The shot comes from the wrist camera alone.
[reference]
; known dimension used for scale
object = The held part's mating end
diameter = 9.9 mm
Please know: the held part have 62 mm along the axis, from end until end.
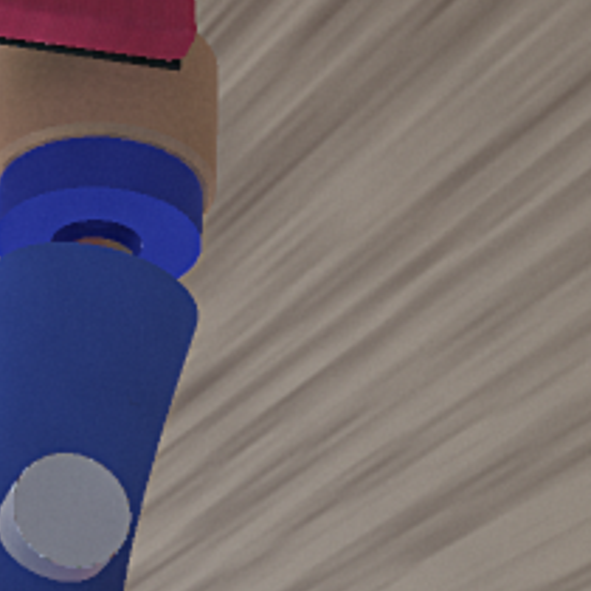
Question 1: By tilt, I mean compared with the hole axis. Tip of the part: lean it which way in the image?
Left
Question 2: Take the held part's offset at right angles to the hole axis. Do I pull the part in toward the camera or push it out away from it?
Push it out away from the camera, 12.9 mm.
